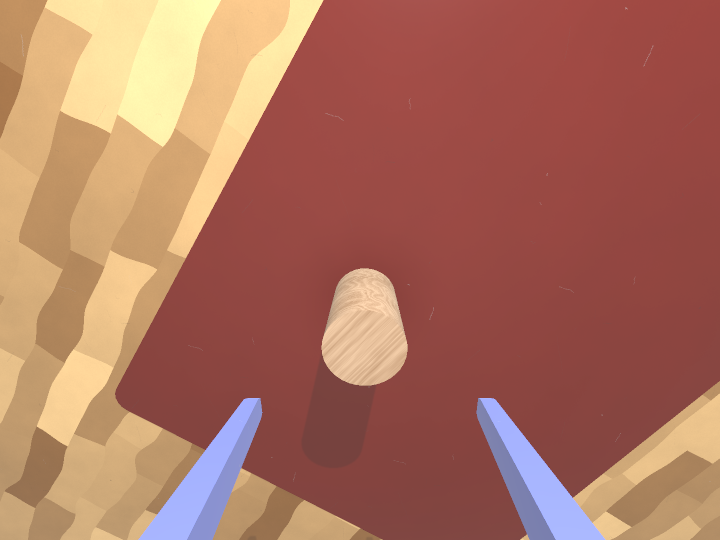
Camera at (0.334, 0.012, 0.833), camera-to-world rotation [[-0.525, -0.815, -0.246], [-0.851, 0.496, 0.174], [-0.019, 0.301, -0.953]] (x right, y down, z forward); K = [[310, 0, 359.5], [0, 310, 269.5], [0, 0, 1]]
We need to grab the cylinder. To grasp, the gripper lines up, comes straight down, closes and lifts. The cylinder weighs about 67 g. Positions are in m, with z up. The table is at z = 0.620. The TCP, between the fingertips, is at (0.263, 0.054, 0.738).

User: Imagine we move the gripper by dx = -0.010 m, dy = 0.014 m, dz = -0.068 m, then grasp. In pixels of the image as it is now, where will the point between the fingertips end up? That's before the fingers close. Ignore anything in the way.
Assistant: (356, 345)

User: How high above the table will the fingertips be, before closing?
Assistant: 0.050 m

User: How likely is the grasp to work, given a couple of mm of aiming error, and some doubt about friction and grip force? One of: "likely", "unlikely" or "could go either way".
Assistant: likely
